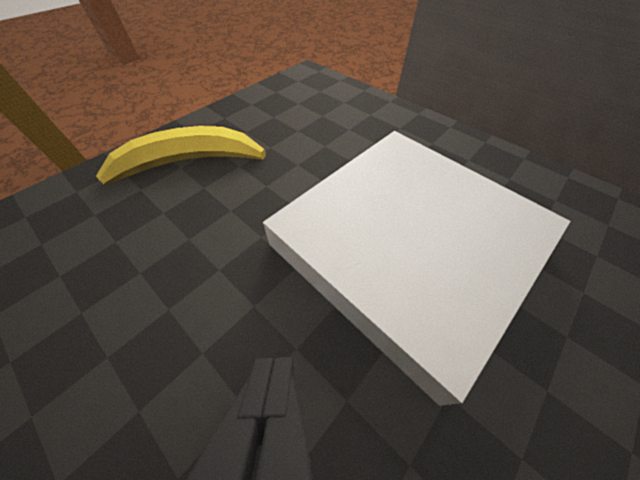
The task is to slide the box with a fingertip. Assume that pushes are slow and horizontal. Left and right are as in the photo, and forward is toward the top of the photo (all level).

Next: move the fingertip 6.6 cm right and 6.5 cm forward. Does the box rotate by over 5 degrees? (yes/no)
no
